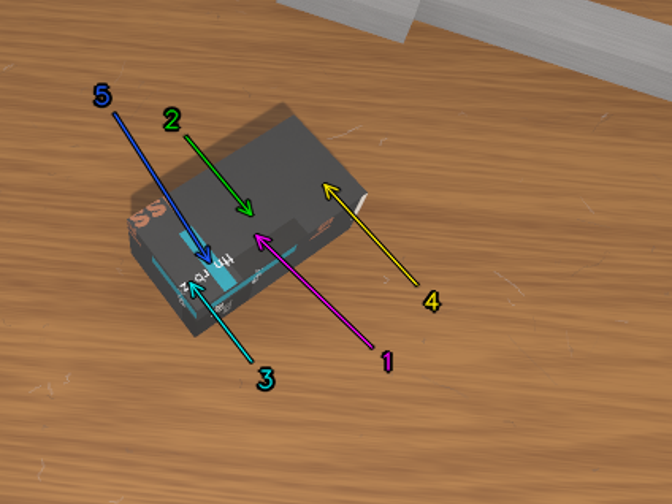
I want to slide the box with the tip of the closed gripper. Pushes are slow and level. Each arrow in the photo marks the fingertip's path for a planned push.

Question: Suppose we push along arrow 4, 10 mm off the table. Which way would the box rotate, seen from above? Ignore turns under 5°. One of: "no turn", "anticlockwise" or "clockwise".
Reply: anticlockwise
